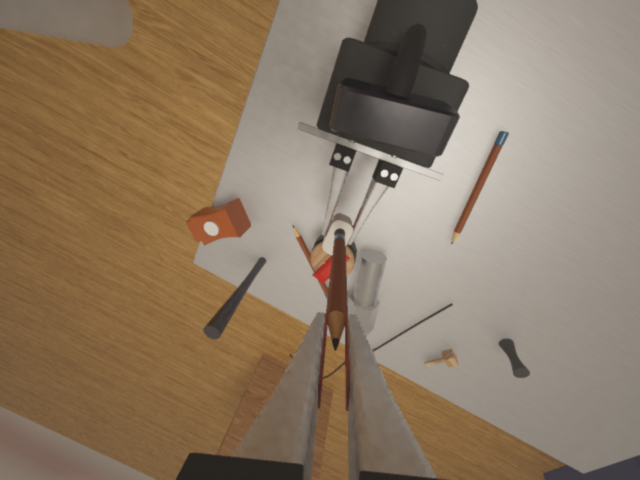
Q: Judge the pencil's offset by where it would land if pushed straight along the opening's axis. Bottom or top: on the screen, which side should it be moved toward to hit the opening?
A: bottom
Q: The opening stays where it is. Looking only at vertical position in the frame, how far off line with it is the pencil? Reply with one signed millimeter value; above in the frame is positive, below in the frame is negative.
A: +4 mm
